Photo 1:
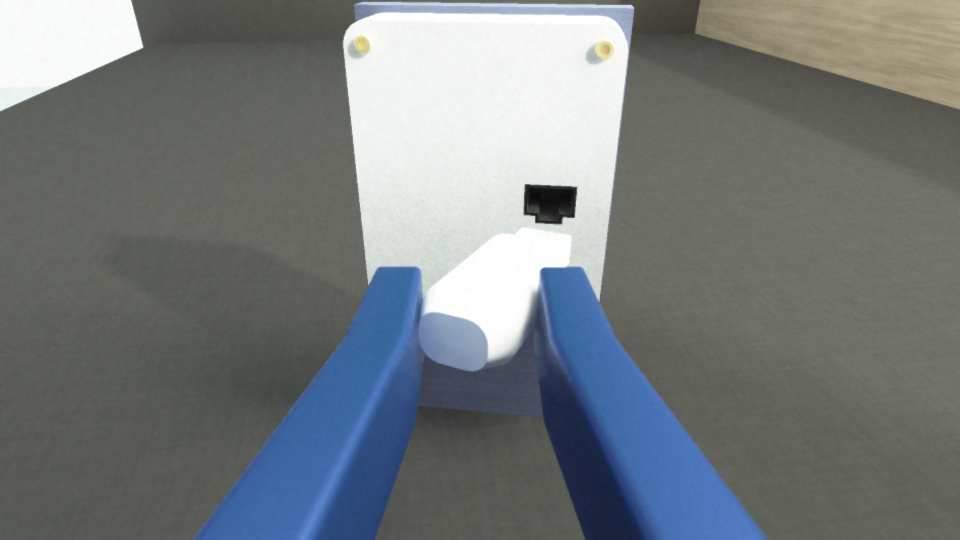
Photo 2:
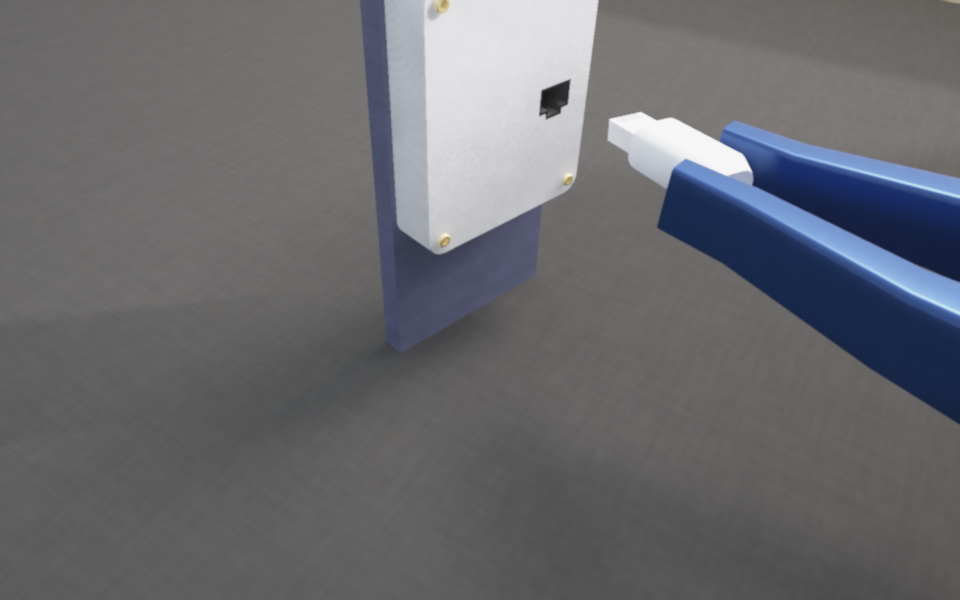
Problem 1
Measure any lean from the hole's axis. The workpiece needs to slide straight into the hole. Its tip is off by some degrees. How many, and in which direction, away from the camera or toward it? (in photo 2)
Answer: 17 degrees, away from the camera.
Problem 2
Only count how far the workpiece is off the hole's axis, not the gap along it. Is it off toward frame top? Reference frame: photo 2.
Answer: Yes
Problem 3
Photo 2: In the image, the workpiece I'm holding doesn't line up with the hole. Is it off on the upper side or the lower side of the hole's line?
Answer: upper
